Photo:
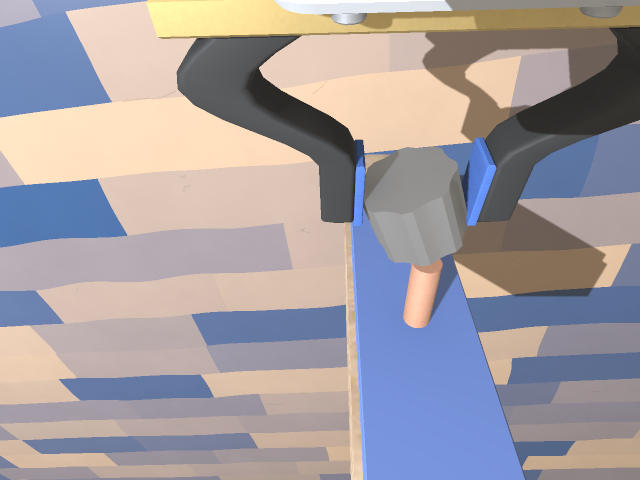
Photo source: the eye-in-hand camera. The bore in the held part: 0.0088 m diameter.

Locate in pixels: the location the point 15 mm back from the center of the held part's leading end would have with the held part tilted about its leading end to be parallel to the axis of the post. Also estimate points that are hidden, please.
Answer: (431, 182)
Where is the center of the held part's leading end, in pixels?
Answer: (422, 231)
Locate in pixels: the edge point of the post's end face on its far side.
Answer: (428, 253)
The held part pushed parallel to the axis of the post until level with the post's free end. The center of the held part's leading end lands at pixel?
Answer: (416, 267)
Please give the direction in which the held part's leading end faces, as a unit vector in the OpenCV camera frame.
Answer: [0.39, 0.64, 0.66]
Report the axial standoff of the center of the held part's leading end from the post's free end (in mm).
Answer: 13.2 mm
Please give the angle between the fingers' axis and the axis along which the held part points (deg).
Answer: 21 deg
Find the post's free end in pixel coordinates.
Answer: (427, 262)
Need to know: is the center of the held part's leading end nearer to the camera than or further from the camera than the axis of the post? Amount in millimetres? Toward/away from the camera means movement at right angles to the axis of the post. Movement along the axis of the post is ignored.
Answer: Nearer, 2.9 mm
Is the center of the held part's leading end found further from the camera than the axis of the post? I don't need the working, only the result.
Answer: No
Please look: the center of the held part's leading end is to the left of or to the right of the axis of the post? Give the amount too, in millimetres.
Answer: Left, 2.7 mm
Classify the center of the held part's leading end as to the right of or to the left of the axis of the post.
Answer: Left
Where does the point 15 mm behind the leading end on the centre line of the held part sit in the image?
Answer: (408, 189)
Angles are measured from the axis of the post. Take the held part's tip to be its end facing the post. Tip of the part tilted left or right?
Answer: Right
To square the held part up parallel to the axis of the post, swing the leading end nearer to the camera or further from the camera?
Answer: Nearer
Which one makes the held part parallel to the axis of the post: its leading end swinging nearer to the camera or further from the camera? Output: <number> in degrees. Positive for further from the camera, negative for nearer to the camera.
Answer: -12
